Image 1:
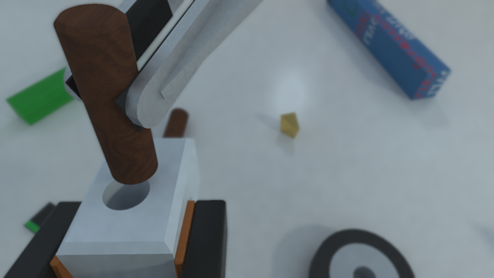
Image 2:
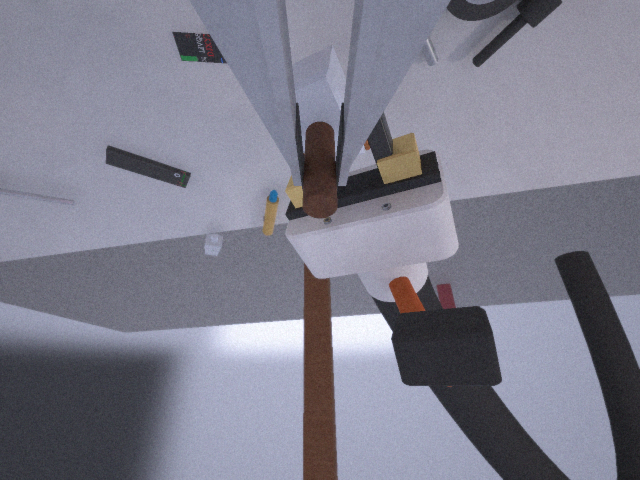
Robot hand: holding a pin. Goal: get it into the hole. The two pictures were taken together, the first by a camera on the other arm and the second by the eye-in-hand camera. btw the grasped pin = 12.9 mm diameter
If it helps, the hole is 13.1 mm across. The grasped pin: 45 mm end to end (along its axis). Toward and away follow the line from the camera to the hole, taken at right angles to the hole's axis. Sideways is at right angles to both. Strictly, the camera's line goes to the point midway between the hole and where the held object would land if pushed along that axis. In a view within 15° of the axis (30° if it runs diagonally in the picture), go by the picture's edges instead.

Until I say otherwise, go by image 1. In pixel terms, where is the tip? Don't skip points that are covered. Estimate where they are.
[135, 169]
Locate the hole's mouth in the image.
[126, 191]
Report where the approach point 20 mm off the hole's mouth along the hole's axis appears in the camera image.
[105, 138]
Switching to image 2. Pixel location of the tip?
[319, 132]
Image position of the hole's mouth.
[320, 136]
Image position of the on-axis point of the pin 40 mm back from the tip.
[319, 200]
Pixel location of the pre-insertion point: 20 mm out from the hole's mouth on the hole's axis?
[316, 164]
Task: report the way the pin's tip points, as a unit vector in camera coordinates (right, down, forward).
[0.00, -0.83, 0.56]
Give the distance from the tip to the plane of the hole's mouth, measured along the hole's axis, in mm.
4.6 mm
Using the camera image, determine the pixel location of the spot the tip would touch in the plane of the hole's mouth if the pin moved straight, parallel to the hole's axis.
[320, 126]
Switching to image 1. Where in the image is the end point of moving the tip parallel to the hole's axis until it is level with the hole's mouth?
[139, 179]
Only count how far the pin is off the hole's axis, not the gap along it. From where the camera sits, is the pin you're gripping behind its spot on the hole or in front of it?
Behind
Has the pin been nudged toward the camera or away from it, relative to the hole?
Away from it
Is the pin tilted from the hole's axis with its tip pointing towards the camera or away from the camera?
Away
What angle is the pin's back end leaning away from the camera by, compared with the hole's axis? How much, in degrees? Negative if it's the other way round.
-5
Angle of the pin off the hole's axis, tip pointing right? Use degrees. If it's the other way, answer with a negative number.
-1
